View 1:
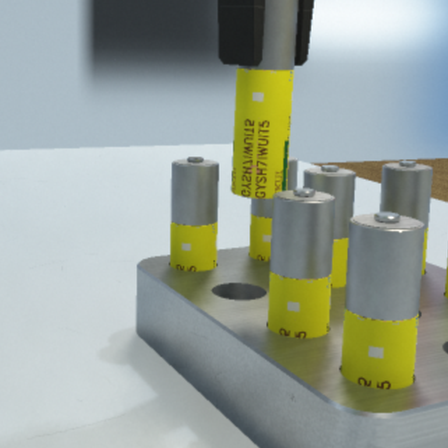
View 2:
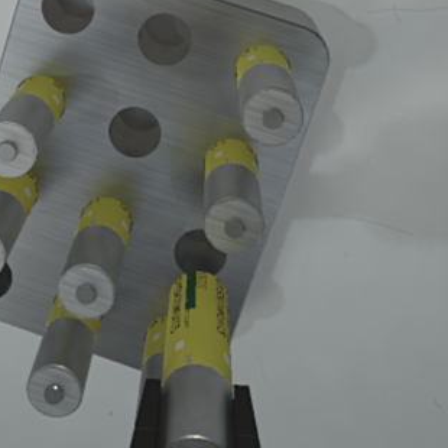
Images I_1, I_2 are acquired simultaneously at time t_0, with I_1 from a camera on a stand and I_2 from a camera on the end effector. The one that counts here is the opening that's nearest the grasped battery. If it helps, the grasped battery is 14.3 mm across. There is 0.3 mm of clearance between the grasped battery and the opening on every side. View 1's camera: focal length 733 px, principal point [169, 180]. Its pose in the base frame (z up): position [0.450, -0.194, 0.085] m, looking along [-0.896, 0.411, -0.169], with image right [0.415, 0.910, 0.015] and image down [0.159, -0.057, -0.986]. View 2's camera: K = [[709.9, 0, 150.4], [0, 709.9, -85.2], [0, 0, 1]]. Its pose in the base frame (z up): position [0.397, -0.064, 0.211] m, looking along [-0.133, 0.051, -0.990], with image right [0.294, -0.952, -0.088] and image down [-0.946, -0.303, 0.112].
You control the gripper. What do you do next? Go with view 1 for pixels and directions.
Move the grasped battery 4.3 mm left and 4.0 mm away from the camera. Then slide it straight in.
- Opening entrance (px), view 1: [239, 291]
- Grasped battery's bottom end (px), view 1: [258, 193]
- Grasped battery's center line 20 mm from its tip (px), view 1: [262, 116]
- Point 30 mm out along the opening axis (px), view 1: [242, 182]
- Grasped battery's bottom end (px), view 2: [198, 298]
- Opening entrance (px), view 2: [200, 254]
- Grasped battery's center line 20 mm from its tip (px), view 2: [197, 355]
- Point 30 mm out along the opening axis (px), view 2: [197, 326]
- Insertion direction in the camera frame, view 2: [0.09, -0.11, 0.99]
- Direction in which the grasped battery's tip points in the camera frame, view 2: [0.08, -0.08, 0.99]
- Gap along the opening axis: 27.9 mm
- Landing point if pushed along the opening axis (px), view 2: [200, 234]
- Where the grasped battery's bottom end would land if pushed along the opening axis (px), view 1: [254, 296]

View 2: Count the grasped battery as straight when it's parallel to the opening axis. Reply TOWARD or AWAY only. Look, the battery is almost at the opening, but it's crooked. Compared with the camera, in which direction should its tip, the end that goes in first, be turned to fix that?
TOWARD
